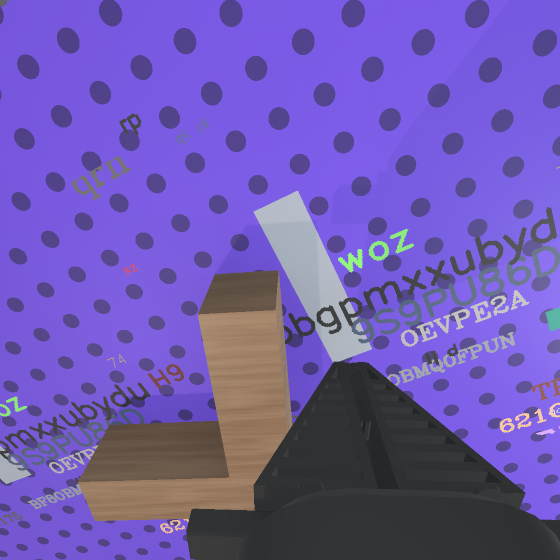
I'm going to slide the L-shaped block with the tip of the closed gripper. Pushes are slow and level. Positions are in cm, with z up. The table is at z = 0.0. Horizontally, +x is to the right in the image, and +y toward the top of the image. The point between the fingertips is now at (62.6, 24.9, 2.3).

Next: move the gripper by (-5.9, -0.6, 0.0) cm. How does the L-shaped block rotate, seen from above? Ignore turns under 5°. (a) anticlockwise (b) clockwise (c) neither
a

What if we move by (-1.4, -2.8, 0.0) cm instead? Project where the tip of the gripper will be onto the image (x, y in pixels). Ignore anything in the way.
(308, 428)

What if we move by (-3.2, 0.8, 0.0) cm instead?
(260, 351)

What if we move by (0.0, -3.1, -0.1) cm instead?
(343, 433)

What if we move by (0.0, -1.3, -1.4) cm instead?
(342, 375)

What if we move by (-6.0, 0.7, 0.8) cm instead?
(174, 364)
